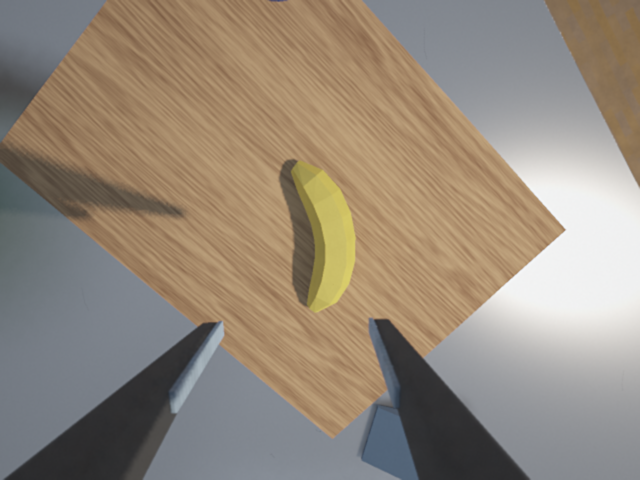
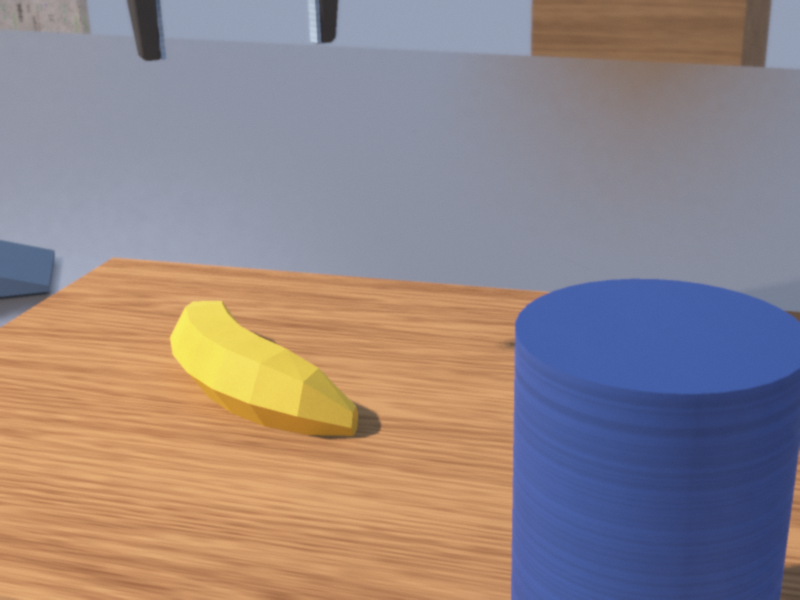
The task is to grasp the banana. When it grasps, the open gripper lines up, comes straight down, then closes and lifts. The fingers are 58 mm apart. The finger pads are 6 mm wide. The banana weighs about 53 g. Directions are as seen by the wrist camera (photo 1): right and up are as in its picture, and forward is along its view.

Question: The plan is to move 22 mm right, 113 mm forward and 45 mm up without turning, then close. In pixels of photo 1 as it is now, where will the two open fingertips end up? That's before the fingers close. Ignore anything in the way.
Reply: [298, 226] and [374, 224]

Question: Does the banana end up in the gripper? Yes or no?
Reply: Yes

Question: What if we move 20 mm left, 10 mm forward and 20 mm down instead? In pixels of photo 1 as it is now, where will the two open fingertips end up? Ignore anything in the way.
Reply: [185, 367] and [319, 364]

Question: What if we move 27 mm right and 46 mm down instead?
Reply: [291, 441] and [436, 438]
